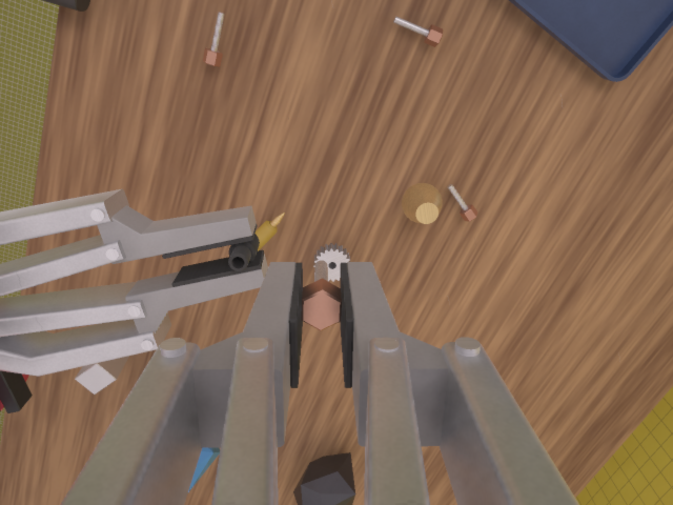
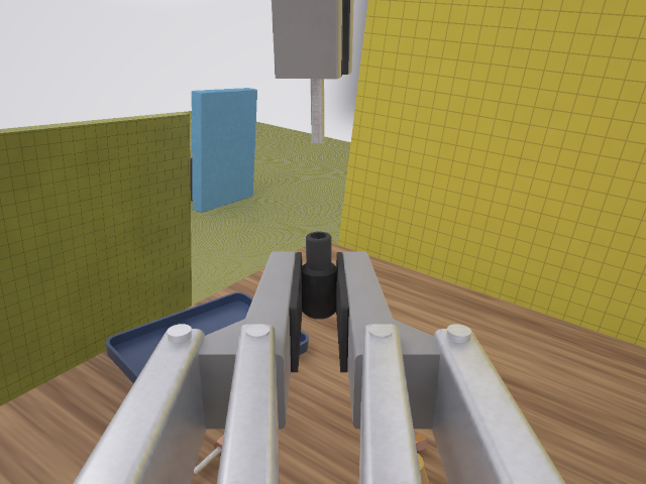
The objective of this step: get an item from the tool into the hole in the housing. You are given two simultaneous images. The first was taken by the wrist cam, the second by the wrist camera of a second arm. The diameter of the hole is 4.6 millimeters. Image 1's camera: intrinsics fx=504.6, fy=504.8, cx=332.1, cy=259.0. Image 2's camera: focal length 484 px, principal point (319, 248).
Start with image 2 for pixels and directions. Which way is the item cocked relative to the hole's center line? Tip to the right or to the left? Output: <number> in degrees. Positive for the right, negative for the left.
0
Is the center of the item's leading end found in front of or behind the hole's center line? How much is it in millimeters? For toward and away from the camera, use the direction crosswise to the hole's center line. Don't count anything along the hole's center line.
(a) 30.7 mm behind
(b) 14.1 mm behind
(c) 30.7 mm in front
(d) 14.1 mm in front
a
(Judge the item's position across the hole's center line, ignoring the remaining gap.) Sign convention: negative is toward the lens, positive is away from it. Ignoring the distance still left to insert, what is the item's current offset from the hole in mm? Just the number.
30.7
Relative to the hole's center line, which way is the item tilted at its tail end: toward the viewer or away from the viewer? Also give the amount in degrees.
0 degrees
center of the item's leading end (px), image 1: (321, 266)
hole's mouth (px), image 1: (238, 262)
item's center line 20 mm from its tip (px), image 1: (321, 291)
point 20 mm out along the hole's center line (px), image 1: (228, 284)
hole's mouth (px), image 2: (318, 235)
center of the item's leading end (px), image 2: (318, 142)
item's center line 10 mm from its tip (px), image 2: (317, 109)
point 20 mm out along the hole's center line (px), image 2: (317, 163)
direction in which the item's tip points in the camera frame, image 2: [0.01, 0.92, 0.39]
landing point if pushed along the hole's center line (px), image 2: (318, 201)
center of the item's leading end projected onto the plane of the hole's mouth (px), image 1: (321, 246)
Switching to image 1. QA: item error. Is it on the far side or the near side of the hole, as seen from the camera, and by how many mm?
Near side, 13.2 mm
